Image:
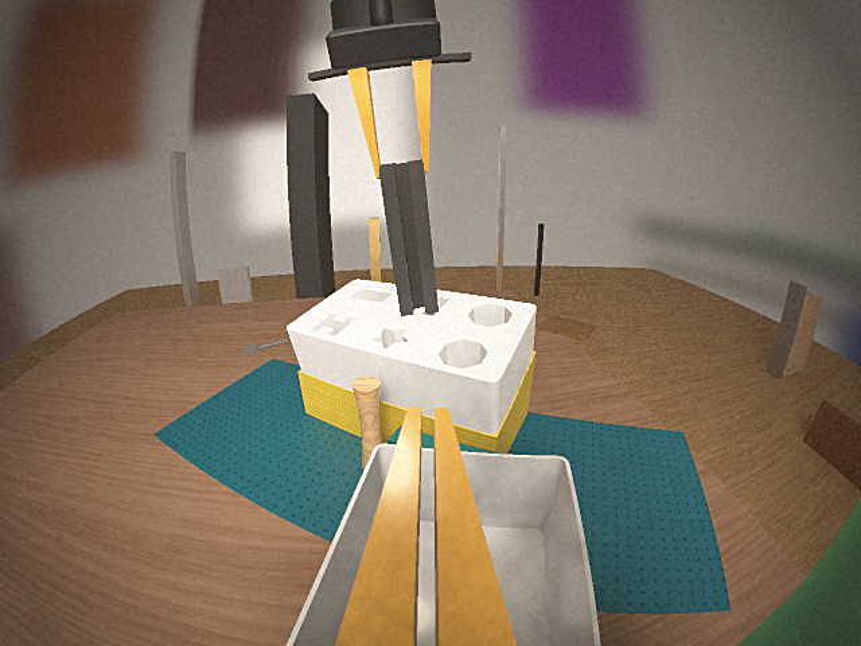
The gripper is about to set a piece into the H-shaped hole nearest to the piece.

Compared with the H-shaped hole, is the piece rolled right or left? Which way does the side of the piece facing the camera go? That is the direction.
Right
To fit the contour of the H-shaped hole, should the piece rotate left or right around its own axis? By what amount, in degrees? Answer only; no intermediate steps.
Left, 31.8 degrees
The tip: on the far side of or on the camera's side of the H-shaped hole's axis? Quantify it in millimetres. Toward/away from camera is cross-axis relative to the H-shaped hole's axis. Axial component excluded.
Unclear from this view: somewhere between 12 mm to the camera's side and 1 mm to the far side. I'd look again from closer, or from another side.
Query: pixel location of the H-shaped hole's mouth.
(425, 304)
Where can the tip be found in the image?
(418, 305)
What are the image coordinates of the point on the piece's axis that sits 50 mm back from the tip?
(412, 257)
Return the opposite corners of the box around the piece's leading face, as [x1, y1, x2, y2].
[400, 295, 438, 316]
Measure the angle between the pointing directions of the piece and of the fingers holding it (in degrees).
0.0 degrees
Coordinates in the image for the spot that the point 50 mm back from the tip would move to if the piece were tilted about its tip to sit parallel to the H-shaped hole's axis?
(412, 257)
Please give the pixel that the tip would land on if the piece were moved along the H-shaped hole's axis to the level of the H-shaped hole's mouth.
(419, 306)
